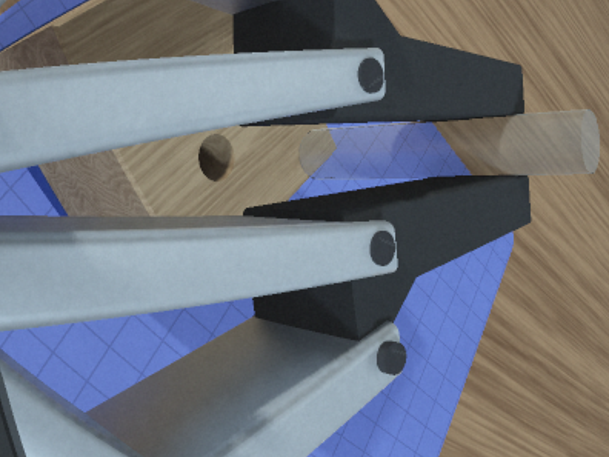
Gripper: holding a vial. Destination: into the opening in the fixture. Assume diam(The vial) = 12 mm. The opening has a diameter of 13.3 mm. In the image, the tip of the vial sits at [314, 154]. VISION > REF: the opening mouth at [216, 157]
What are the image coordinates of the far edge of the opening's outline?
[234, 157]
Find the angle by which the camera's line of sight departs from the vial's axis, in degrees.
47°
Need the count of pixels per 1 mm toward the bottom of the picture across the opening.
3.6
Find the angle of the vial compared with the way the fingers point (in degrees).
94°
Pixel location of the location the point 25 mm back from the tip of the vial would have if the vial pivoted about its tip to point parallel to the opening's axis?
[398, 150]
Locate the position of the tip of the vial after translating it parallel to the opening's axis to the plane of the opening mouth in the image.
[215, 159]
